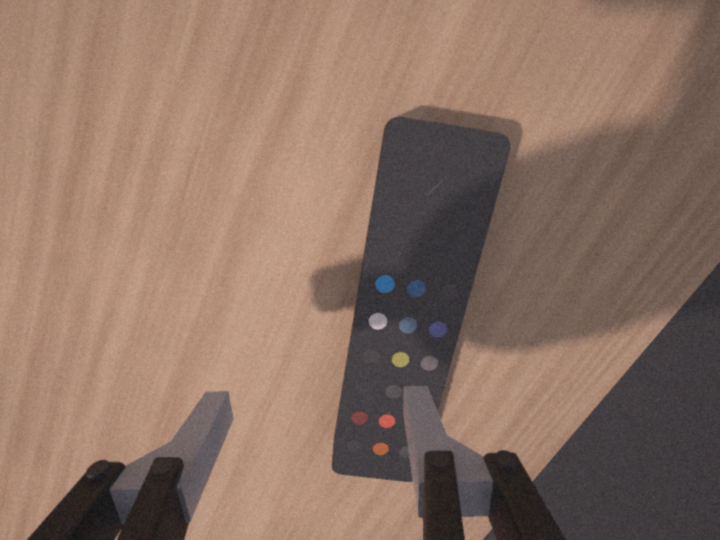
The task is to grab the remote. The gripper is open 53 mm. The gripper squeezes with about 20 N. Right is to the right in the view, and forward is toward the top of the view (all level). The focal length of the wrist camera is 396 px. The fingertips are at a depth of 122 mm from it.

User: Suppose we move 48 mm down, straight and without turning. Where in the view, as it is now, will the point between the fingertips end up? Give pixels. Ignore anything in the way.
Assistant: (328, 325)

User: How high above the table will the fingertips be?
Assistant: 7 mm

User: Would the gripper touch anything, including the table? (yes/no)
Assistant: yes

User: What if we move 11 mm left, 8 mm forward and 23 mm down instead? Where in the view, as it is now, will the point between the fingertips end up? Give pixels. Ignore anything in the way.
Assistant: (292, 341)

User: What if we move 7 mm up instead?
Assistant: (314, 420)

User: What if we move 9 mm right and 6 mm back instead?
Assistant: (347, 418)

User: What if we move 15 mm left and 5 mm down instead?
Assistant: (273, 391)
